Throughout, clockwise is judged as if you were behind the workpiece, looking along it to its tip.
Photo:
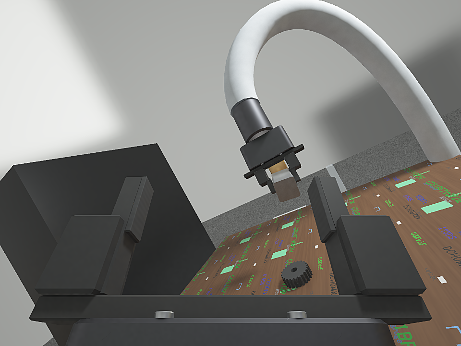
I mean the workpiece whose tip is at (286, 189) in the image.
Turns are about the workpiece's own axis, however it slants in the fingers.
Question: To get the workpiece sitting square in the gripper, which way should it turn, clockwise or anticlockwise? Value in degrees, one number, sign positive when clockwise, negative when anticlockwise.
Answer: 7
